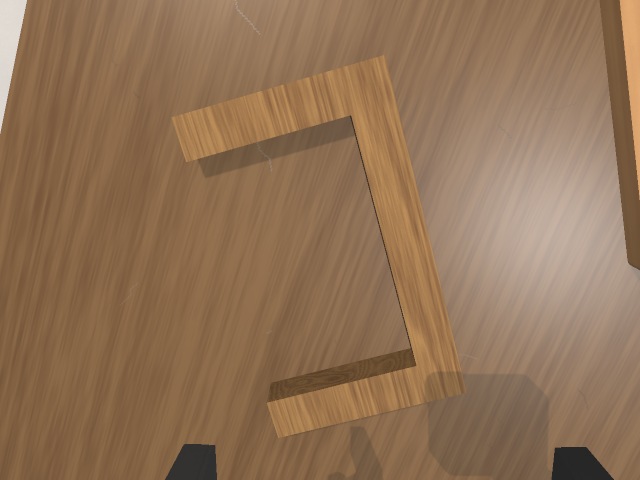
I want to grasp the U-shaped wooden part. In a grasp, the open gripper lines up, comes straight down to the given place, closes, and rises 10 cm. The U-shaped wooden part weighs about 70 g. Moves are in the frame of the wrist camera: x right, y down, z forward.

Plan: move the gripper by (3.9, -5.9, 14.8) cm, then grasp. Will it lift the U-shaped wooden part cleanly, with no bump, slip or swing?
Yes.

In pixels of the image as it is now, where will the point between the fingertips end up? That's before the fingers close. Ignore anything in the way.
(431, 207)
